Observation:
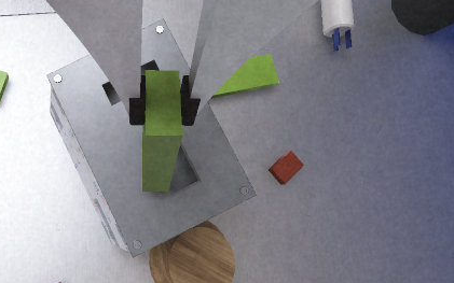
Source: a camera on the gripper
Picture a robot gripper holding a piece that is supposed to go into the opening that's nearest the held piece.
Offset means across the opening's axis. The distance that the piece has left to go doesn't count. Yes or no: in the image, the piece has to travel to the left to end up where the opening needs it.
No
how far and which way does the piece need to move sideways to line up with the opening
11.3 mm right
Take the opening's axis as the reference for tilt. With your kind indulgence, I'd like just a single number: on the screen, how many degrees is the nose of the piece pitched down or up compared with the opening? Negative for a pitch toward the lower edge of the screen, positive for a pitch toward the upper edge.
-19°
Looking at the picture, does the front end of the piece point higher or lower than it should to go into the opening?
lower
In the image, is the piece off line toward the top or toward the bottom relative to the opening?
Toward the bottom
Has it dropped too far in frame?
Yes
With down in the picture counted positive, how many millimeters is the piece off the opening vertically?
2.0 mm
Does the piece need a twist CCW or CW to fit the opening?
It needs a 27° twist CCW.
